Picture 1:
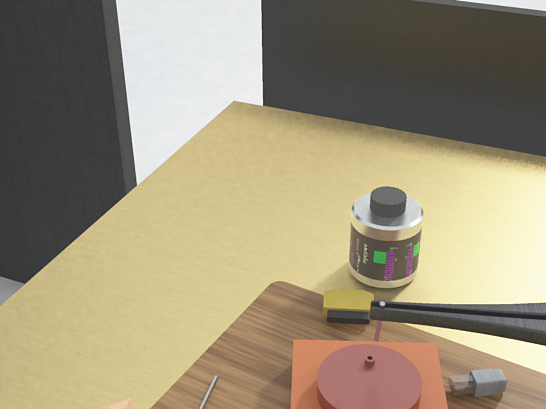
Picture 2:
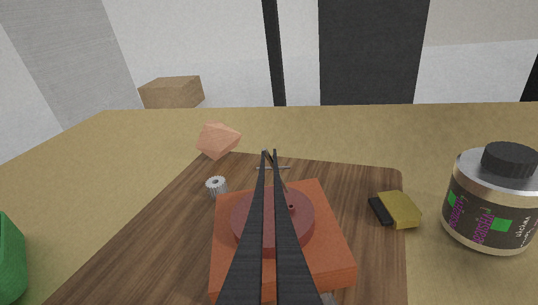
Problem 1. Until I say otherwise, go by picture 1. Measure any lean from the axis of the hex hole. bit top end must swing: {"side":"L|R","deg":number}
{"side":"L","deg":3}

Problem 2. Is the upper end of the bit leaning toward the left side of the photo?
No

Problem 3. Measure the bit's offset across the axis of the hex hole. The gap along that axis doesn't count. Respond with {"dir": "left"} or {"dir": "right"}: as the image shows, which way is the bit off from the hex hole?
{"dir": "right"}

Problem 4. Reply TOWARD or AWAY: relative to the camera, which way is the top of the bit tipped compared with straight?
TOWARD

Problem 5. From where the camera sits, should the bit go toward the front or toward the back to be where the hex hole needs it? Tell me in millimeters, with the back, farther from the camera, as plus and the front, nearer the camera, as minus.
+1 mm

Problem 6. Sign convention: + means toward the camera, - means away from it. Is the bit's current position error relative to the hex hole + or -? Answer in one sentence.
The error is +.

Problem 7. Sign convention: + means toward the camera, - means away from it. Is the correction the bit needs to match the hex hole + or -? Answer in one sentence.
The correction is -.
